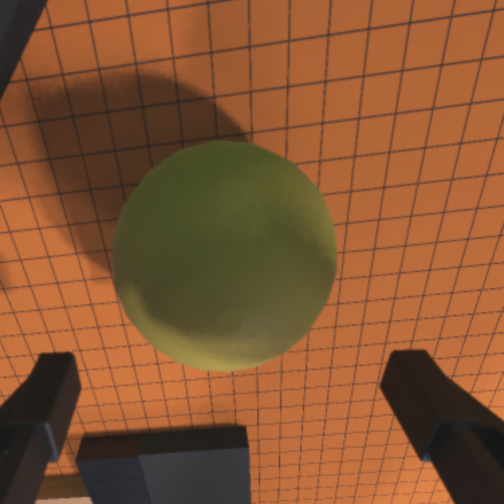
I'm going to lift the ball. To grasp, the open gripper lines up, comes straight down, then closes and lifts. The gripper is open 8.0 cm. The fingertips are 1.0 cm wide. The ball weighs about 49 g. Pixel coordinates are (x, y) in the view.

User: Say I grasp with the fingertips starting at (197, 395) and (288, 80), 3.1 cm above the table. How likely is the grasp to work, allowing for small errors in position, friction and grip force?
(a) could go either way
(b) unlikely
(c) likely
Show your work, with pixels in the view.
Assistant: Way in: clear.
The fingers overlap it by 2.3 cm from their tips.
Width at the pads: 5.2 cm
Once gripped, the pads press on it about 10° from head-on.
Weight: about 49 g
Center of mass: (221, 262), 0.2 cm horizontally from the middle of where it's gripped
The pads can hold that.
Answer: c
